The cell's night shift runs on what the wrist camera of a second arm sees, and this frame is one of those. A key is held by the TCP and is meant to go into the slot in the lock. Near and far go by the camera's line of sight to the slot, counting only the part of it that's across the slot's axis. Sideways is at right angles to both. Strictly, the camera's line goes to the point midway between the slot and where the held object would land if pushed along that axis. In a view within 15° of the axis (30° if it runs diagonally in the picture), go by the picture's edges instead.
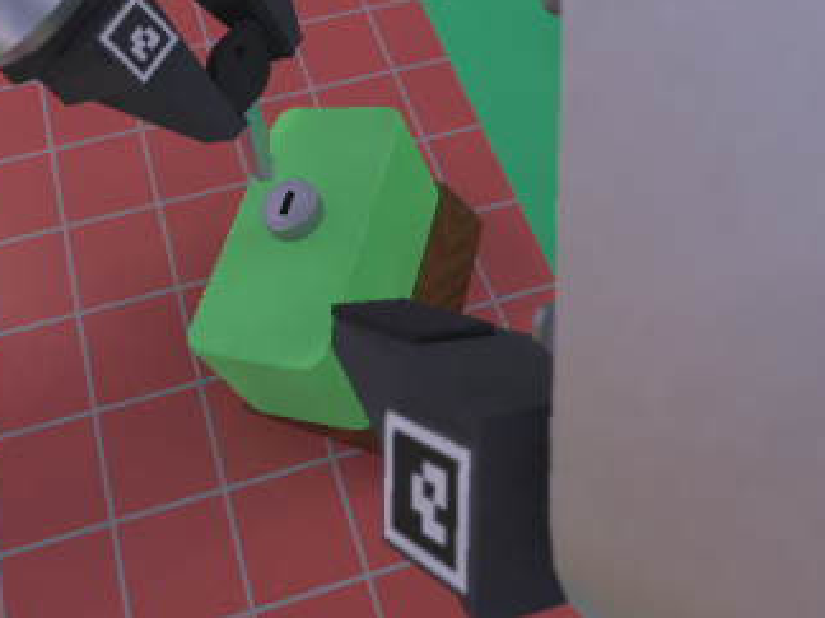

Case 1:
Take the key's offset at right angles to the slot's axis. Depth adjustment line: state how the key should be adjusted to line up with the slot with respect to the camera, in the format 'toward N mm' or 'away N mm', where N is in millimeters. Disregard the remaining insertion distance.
toward 3.9 mm
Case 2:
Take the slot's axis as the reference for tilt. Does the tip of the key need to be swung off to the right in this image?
Yes.
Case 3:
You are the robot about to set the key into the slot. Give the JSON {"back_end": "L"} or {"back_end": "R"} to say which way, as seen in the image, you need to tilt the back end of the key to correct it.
{"back_end": "L"}
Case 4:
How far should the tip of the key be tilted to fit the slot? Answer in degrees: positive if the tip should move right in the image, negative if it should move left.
+15°
